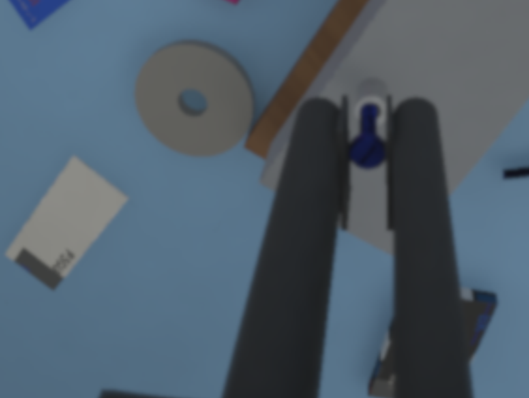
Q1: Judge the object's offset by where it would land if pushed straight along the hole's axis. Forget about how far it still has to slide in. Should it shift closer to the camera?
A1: No
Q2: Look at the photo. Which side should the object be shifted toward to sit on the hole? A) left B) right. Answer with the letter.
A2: B
